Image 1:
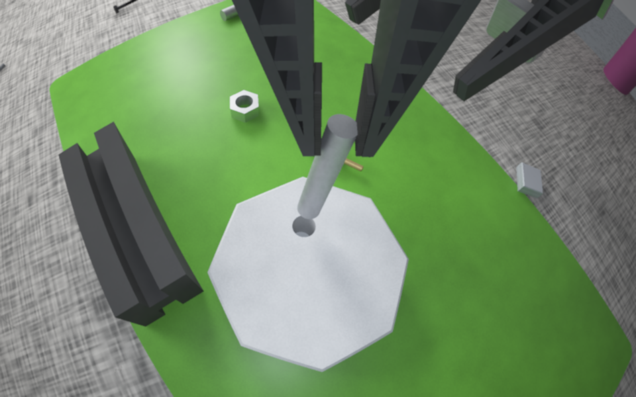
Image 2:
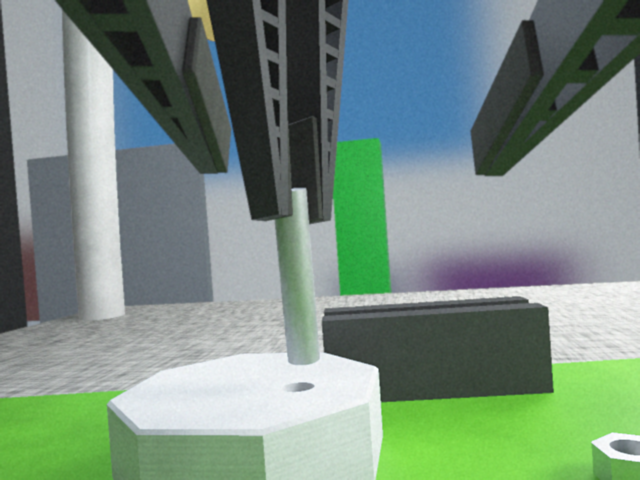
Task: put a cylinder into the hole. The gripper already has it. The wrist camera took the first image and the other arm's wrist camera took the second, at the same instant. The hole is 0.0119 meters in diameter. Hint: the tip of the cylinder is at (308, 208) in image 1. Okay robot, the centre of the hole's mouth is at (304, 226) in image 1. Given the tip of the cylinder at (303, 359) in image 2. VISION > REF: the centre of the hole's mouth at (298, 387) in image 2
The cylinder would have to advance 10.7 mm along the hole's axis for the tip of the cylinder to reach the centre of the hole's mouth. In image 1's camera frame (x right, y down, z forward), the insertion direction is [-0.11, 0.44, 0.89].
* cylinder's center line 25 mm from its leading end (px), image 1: (320, 179)
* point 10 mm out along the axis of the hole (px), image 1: (305, 218)
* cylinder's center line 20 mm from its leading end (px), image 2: (298, 303)
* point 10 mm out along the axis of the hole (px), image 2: (296, 358)
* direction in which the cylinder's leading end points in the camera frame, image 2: [0.08, 0.98, 0.16]
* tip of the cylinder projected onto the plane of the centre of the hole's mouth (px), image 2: (306, 389)
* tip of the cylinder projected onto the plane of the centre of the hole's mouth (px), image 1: (306, 217)
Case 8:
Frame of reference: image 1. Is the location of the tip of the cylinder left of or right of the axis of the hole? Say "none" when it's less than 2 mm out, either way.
none
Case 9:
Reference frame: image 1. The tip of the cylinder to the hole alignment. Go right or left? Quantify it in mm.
0.6 mm left
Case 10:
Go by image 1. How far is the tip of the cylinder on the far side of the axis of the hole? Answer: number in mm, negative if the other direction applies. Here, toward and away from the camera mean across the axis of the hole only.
5.0
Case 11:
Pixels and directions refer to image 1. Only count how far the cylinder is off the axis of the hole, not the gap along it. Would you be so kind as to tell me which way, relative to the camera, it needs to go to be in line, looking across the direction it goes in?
Toward the camera
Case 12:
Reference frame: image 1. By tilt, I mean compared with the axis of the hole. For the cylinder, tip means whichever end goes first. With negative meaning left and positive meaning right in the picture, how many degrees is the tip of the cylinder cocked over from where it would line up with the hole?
-6°
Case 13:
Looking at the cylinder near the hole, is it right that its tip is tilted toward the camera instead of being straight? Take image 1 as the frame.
Yes
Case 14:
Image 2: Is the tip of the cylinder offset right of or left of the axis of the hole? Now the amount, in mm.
2.6 mm right
